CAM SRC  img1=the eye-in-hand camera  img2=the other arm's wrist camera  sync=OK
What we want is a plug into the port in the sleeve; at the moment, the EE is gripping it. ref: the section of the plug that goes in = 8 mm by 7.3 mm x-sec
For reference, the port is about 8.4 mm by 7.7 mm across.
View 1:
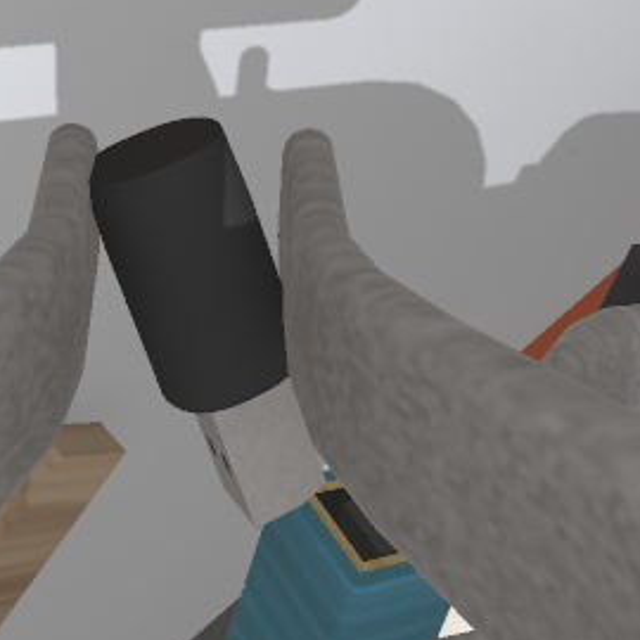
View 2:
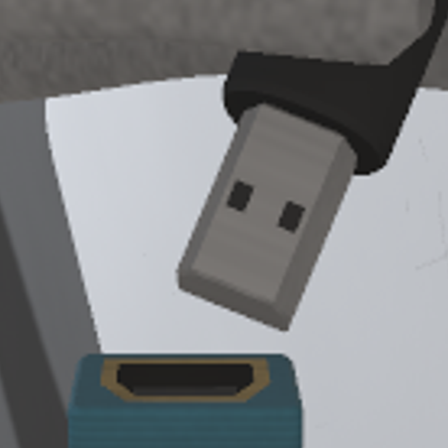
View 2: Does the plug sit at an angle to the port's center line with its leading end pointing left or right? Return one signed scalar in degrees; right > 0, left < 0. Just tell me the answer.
-23
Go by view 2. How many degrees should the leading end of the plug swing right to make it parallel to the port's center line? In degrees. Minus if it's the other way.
+23
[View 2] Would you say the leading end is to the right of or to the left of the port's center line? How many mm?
2.9 mm right
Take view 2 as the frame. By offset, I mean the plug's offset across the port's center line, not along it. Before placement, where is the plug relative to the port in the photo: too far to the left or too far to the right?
It's too far to the right.
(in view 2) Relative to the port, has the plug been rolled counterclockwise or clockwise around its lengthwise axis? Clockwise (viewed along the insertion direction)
Clockwise
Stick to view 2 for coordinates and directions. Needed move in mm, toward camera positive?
9.2 mm
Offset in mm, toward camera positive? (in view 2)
-9.2 mm
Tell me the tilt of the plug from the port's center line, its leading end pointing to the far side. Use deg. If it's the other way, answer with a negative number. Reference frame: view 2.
-25
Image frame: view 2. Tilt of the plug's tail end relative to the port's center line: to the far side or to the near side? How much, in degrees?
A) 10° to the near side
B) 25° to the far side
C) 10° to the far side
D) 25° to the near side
B
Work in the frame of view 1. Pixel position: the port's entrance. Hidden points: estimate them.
x=373, y=519
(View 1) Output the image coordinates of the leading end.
x=277, y=490
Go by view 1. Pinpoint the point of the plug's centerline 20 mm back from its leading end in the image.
x=202, y=290
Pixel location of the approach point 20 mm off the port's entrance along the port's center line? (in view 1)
x=439, y=341
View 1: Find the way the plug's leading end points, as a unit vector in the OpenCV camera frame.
[0.32, 0.90, 0.30]
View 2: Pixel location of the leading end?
x=231, y=300
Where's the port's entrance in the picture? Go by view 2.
x=185, y=379
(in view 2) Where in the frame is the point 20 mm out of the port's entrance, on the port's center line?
x=184, y=43
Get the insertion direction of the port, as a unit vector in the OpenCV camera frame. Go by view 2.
[0.00, 0.94, 0.34]
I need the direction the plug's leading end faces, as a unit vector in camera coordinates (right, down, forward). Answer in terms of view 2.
[-0.39, 0.92, -0.07]
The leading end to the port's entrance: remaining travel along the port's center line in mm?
2.8 mm
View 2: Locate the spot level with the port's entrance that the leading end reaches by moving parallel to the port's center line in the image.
x=231, y=342
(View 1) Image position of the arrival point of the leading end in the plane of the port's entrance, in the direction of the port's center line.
x=269, y=514
